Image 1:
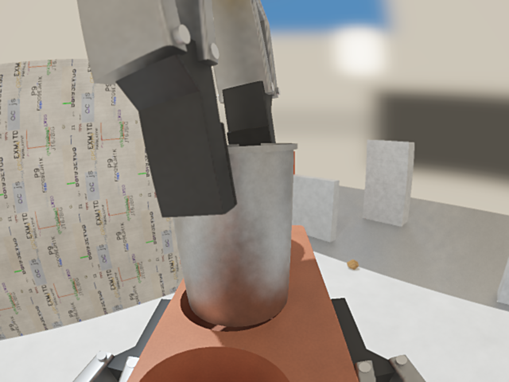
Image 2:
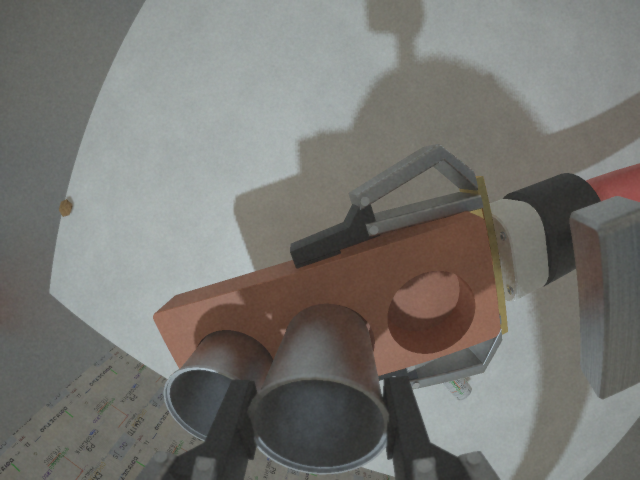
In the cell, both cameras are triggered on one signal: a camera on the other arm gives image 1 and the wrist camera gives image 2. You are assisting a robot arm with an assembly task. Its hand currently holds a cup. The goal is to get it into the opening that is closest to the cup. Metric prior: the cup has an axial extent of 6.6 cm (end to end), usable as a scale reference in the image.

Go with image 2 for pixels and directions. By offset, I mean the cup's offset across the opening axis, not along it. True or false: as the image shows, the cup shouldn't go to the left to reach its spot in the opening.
True

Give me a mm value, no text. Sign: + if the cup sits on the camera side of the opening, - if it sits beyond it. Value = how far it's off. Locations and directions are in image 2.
2.3

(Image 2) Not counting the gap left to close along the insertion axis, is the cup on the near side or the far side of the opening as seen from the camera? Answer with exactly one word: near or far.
near

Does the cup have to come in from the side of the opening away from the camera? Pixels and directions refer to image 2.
No
